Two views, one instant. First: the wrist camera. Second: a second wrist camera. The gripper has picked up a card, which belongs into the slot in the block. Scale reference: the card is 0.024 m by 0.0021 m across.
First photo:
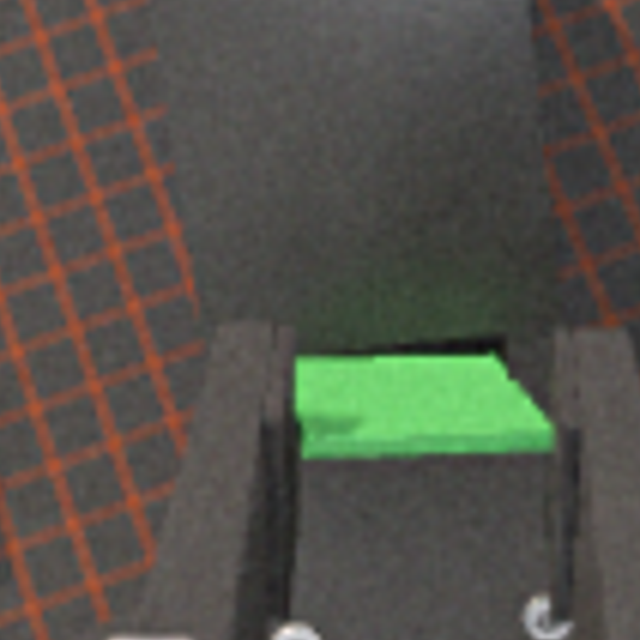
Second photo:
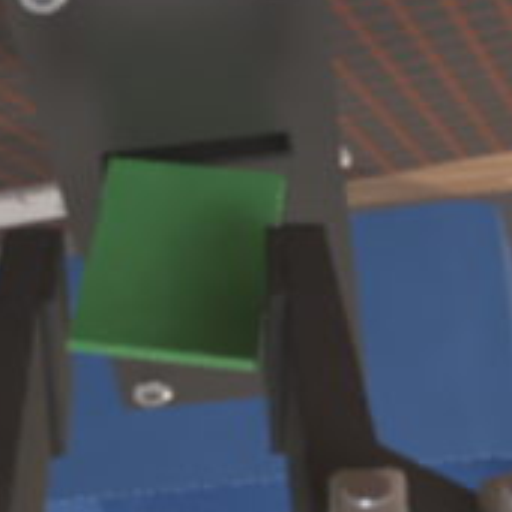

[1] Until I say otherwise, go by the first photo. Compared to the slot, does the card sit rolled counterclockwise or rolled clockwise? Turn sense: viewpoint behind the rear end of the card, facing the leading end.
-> Clockwise
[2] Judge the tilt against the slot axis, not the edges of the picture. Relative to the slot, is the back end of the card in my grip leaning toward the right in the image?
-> Yes
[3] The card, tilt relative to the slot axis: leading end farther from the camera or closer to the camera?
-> Farther
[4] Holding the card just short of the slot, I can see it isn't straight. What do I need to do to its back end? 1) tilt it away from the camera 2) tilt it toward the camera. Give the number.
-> 1
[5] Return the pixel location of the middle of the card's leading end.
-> (386, 366)
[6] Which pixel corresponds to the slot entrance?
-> (387, 369)
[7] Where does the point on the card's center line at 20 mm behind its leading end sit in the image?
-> (412, 412)
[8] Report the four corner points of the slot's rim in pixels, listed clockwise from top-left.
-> (271, 365), (500, 338), (504, 372), (276, 399)
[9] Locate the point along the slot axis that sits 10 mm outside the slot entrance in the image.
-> (385, 394)
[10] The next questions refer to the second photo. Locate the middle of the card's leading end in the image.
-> (196, 170)
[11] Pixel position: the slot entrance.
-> (195, 155)
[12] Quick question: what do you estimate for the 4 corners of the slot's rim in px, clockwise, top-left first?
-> (100, 156), (286, 134), (289, 155), (106, 176)
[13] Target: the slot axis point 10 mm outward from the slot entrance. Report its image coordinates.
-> (196, 207)
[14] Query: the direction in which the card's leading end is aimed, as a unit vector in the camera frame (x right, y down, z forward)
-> [0.15, -0.75, 0.65]
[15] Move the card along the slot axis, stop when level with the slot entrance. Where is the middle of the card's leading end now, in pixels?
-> (196, 160)
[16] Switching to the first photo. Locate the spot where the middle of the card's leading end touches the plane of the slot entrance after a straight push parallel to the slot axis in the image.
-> (386, 361)
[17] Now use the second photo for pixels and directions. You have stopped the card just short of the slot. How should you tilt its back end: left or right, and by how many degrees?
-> Right, 9°
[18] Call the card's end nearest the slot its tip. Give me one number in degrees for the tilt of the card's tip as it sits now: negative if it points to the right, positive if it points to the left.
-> -9°
